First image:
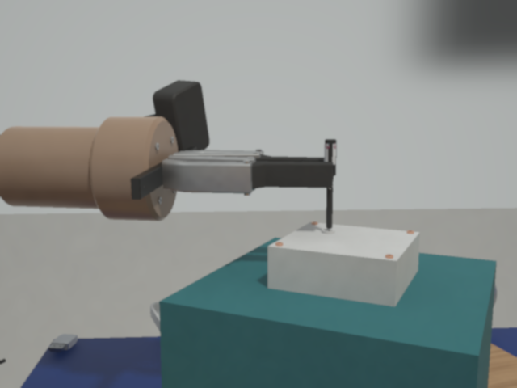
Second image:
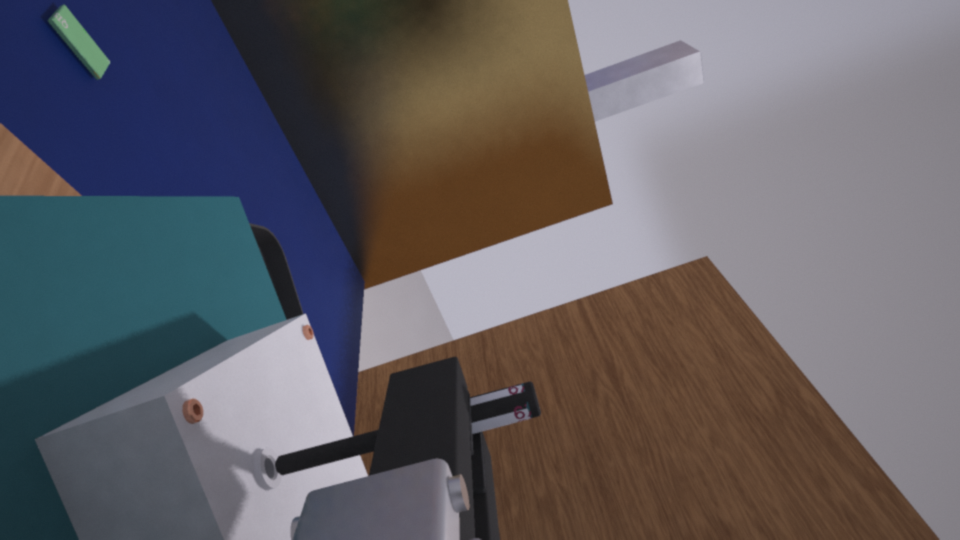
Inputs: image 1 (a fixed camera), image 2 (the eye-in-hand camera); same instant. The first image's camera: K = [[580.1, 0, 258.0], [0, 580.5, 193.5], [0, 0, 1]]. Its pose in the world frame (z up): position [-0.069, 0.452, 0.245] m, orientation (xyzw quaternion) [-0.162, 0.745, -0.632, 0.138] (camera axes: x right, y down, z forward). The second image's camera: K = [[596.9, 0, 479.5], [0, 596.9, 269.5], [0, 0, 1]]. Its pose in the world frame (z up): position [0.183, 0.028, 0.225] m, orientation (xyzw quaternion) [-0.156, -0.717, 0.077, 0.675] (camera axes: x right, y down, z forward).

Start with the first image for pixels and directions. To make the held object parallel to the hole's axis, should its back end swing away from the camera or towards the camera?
away
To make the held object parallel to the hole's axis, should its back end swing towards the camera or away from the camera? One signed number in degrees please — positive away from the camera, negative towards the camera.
4
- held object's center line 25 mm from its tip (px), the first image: (329, 193)
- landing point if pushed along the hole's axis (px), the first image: (329, 230)
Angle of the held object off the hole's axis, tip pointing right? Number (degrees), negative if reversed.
0
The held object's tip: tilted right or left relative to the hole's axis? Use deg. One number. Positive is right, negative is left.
0
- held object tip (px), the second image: (278, 466)
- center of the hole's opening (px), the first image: (328, 230)
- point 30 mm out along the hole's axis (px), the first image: (329, 187)
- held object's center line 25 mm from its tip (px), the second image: (379, 439)
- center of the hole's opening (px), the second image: (271, 467)
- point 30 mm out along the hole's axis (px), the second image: (391, 428)
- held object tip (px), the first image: (329, 228)
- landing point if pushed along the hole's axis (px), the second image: (272, 468)
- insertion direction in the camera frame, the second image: [-0.94, 0.32, 0.08]
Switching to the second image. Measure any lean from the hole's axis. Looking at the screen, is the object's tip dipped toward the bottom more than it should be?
No
